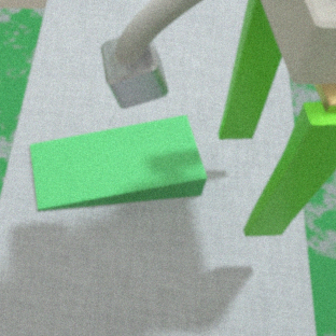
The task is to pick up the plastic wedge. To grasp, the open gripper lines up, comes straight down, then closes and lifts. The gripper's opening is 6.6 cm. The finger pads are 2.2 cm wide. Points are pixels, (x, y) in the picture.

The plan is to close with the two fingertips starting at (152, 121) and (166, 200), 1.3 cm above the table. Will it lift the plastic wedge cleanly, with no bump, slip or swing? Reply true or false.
true
